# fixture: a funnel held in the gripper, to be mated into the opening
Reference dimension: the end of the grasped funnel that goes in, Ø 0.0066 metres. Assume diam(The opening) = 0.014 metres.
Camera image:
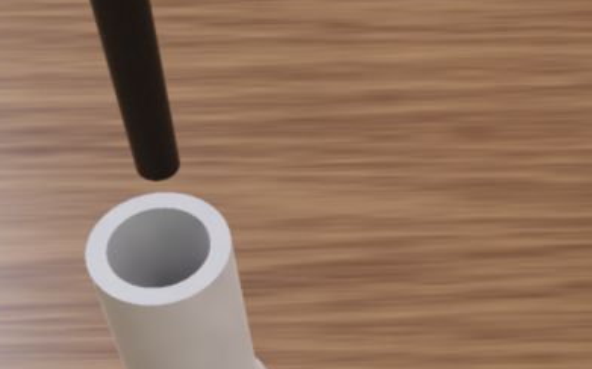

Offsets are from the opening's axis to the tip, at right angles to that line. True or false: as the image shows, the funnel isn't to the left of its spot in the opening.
True

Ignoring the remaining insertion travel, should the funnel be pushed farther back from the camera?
Yes.

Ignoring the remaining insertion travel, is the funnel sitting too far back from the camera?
No.
